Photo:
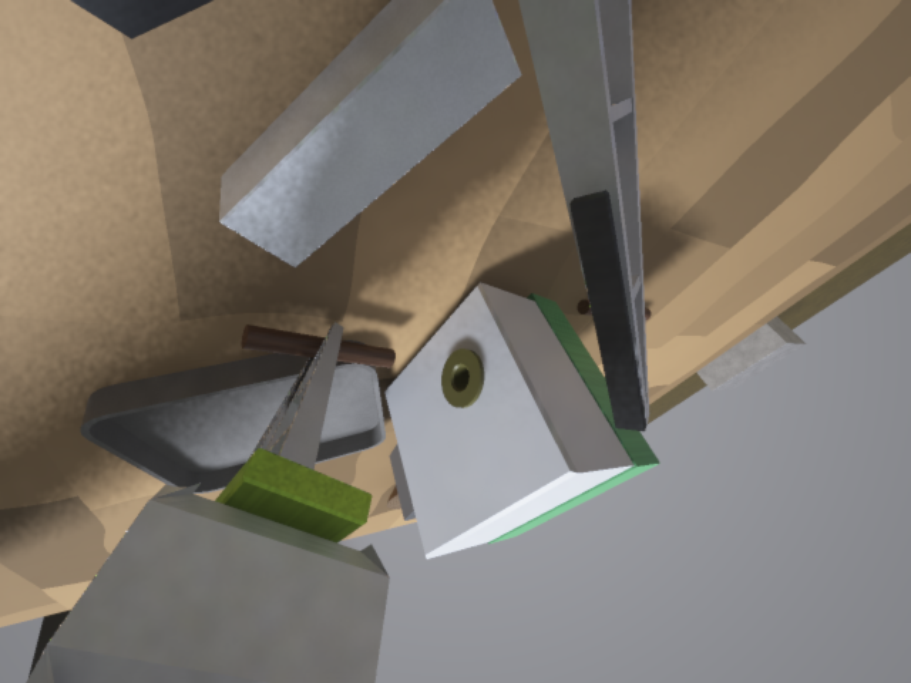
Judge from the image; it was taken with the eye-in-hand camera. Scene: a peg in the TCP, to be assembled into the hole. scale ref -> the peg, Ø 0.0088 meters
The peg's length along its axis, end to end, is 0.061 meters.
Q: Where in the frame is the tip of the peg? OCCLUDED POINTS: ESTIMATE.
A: [390, 358]
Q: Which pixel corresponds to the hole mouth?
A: [459, 377]
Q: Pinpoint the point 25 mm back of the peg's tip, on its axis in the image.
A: [339, 350]
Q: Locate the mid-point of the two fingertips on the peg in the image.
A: [329, 337]
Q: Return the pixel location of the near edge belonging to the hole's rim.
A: [467, 379]
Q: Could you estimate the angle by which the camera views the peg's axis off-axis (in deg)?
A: 58.9°
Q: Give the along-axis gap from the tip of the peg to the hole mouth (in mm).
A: 19 mm
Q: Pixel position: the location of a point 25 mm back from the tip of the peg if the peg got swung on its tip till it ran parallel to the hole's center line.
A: [338, 351]
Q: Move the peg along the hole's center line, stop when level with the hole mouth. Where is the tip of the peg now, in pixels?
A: [423, 362]
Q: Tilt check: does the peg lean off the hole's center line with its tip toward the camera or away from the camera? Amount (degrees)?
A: Away, 0.7°
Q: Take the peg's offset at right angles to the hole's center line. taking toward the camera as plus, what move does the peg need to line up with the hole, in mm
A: +29 mm
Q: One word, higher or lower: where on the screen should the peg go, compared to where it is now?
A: lower
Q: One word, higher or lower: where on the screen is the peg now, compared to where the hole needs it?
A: higher
